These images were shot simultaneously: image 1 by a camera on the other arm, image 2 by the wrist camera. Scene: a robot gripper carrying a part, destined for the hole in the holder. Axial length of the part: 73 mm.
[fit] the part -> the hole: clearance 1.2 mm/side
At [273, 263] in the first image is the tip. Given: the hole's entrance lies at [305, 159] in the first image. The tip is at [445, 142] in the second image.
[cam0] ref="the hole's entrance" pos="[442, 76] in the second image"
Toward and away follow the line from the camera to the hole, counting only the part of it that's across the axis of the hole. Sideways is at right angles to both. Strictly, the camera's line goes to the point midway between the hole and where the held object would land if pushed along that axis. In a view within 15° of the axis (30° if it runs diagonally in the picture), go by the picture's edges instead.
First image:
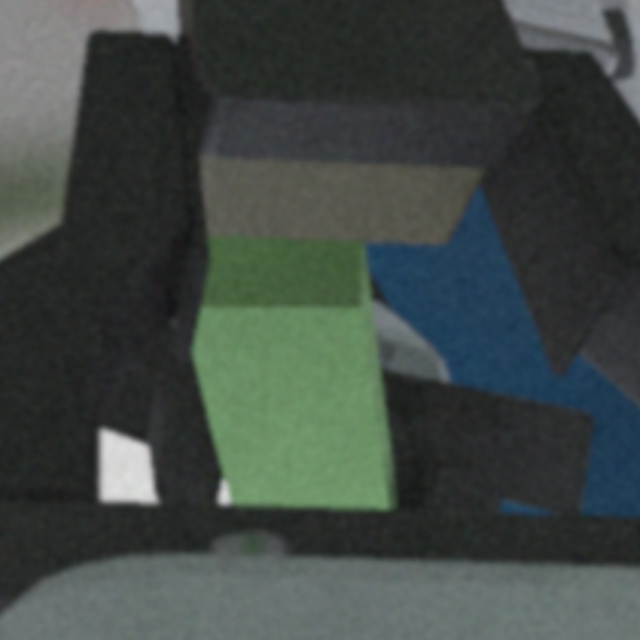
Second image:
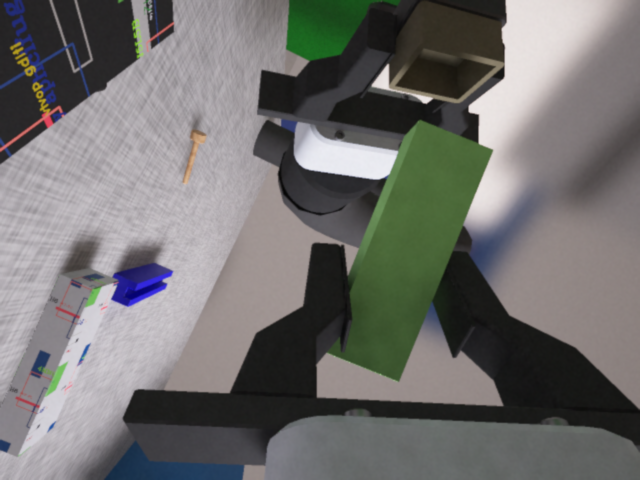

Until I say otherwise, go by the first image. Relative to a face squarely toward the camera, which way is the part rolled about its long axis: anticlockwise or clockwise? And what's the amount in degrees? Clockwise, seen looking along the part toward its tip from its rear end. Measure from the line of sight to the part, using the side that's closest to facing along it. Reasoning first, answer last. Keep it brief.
Across its tip, its midline runs from [189, 264] to [361, 262]
Square to the camera, that would run from [188, 276] to [359, 250]
So it's rolled about 11° anticlockwise
So: anticlockwise, 11°
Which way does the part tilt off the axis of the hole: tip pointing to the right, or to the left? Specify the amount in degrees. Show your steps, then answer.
Tip at [273, 263]
50 mm back along its center line: [317, 499]
If it were straight, that would be at [220, 428]
The difference has a component of 111.0 px to the right
At about 6.4 px/mm, that's 111.0 / 6.4 = 17.3 mm
Its rear end leans asin(17.3 / 50) = 20° that way, so its tip points to the left
So: left, 20°
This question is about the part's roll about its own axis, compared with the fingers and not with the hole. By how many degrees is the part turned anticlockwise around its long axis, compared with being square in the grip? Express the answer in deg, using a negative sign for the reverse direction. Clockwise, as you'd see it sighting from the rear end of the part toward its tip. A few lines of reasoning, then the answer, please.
Across its tip, its midline runs from [189, 264] to [361, 262]
Square in the fingers, that would run from [188, 266] to [361, 260]
So it's rolled about 2° anticlockwise
So: +2
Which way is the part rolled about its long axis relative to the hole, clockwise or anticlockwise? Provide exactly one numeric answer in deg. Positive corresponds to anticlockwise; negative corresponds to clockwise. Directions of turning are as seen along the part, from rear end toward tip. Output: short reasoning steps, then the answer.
Across its tip, its midline runs from [189, 264] to [361, 262]
Matched to the hole, that would run from [188, 276] to [359, 251]
So it's rolled about 11° anticlockwise
So: +11
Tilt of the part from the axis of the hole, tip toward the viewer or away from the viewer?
away
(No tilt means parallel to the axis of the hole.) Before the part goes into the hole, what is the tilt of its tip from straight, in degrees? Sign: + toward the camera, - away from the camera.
-8°
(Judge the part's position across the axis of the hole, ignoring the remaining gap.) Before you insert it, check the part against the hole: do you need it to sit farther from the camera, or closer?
Closer
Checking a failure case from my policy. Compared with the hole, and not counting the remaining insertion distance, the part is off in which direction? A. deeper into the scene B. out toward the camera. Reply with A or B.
A
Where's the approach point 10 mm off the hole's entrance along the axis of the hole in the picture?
[289, 210]
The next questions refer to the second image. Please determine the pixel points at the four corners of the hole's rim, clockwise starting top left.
[423, 48], [496, 66], [458, 99], [394, 86]
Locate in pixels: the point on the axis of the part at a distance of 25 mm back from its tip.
[415, 217]
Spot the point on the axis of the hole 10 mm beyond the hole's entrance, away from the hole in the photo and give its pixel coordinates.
[443, 104]
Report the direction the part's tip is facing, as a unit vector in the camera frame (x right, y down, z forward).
[0.37, -0.93, -0.01]
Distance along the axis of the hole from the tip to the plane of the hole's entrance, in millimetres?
24.4 mm
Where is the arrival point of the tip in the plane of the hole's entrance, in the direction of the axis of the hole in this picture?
[444, 72]
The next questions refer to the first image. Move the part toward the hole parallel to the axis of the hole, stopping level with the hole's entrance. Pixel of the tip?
[309, 148]
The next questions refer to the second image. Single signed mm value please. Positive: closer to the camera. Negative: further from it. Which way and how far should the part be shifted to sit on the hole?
-1.9
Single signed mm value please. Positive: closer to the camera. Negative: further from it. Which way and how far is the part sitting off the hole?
1.9
